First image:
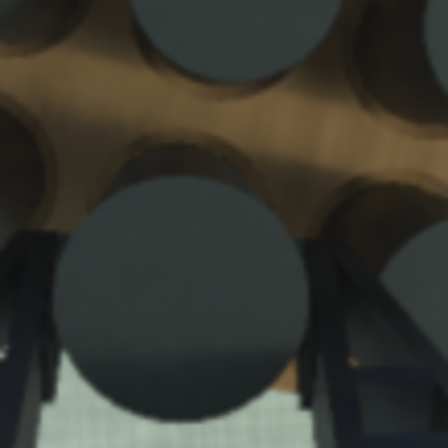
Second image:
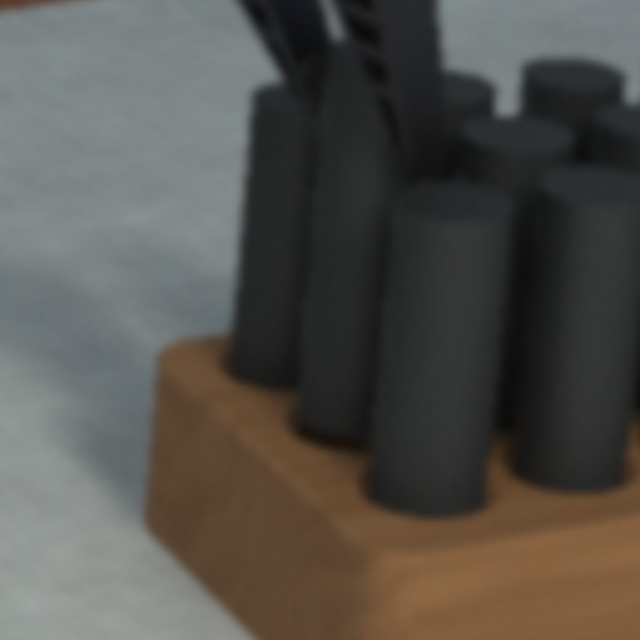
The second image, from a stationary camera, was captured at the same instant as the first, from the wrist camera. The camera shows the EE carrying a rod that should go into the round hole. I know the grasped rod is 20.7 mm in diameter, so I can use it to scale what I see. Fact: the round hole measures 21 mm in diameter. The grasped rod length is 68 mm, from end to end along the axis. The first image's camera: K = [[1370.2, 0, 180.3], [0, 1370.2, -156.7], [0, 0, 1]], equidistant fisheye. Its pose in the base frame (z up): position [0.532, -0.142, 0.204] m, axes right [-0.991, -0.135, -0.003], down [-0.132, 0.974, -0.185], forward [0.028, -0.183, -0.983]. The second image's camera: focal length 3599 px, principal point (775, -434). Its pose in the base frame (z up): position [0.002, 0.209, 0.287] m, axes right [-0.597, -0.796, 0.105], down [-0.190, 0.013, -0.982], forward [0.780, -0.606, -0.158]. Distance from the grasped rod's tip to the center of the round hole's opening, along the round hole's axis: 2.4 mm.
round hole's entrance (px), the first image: (179, 221)
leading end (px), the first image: (179, 223)
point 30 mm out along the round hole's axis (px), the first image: (178, 245)
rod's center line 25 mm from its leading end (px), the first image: (179, 244)
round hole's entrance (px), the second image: (352, 425)
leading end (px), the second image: (353, 412)
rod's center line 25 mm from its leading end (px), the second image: (365, 282)
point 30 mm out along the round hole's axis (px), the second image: (367, 268)
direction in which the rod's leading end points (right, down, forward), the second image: [-0.11, 0.98, 0.16]
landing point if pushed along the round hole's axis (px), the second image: (352, 425)
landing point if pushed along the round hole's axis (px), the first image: (179, 222)
